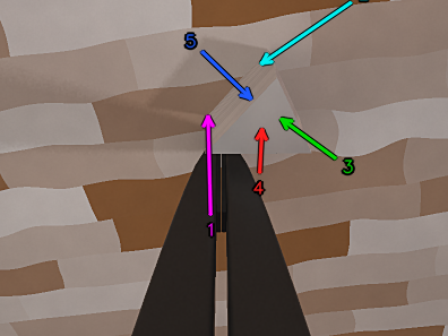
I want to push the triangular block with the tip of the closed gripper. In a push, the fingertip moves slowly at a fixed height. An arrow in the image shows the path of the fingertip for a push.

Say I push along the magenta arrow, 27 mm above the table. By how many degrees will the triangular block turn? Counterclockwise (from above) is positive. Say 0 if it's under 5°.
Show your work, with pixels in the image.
The push goes from (210, 214) to (208, 116).
In the image, it goes mostly up.
The center of mass is at (260, 110). Projected to the push's height, it's at (263, 123).
The push's line passes left of the center of mass.
Pushing up, left of the center of mass, turns it clockwise.
Answer: -44
